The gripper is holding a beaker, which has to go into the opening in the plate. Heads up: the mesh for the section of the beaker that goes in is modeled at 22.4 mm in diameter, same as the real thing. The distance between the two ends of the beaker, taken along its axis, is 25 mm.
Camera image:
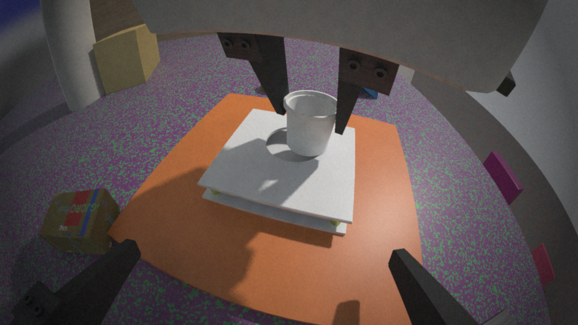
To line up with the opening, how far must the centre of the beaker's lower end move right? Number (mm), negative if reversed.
-7.0

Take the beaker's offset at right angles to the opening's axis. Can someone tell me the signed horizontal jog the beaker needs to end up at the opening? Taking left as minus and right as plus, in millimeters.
-7.0 mm

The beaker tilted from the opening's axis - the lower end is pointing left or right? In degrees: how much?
0 deg

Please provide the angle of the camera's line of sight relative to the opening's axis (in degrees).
52 deg

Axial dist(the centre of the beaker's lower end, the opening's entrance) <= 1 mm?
Yes

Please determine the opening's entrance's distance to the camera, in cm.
11.6 cm

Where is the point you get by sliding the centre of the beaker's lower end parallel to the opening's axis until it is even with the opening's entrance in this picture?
(306,143)

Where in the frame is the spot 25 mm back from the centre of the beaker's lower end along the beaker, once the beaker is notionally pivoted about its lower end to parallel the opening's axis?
(313,102)

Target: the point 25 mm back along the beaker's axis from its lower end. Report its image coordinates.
(313,102)

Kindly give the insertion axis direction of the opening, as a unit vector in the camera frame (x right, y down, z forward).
[-0.07, 0.72, 0.69]

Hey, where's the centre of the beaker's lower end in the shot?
(307,142)

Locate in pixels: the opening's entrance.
(294,142)

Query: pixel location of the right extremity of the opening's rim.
(322,146)

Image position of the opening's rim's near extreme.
(291,161)

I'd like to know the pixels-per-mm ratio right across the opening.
1.8
